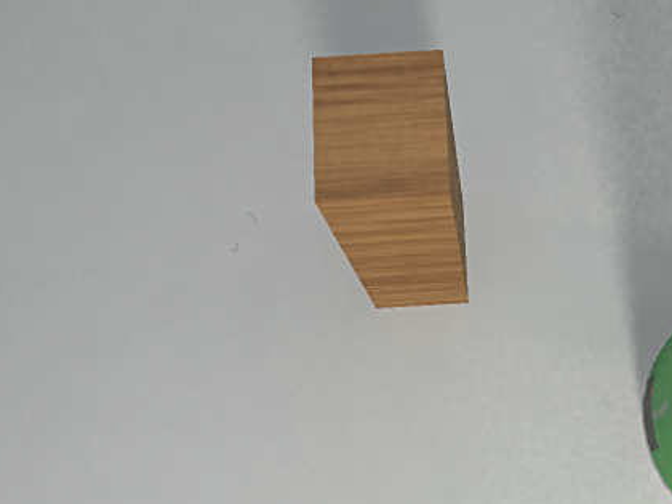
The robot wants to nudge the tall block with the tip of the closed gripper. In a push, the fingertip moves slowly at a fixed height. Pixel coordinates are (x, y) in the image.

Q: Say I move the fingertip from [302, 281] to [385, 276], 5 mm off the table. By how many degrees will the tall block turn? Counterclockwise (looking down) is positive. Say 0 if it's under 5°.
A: 28
